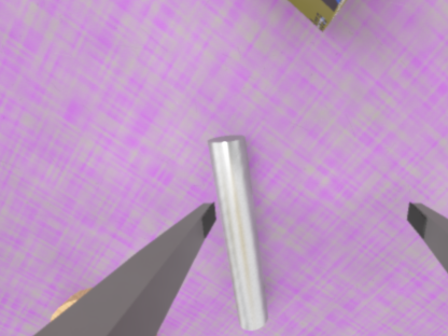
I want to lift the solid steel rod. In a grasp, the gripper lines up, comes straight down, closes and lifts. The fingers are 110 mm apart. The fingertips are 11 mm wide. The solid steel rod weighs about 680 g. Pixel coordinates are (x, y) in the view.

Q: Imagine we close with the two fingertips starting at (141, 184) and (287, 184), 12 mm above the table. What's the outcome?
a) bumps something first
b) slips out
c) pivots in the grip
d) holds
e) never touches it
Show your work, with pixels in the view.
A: Way in: clear.
The fingers overlap it by 15 mm from their tips.
Width at the pads: 27 mm
Once gripped, the pads press on it about 5° from head-on.
Weight: about 680 g
Center of mass: (241, 238), 46 mm horizontally from the middle of where it's gripped
That's more twist than the pads can resist.
Answer: c
